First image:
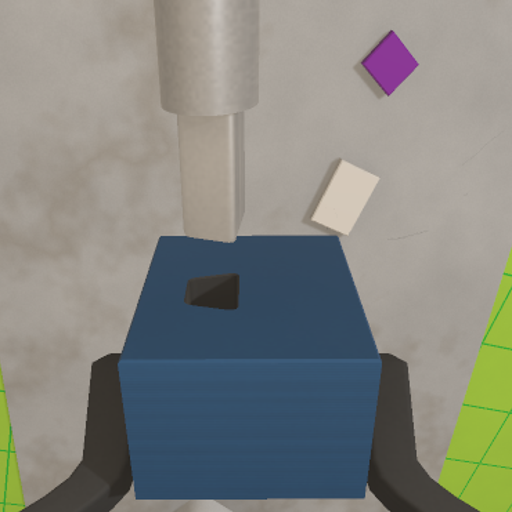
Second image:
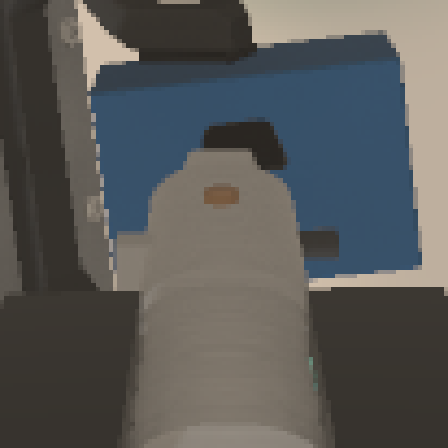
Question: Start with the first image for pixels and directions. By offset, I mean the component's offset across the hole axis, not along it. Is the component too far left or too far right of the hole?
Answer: right
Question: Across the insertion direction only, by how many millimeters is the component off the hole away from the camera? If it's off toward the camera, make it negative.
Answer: -3.2 mm
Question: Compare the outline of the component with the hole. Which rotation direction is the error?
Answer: Clockwise
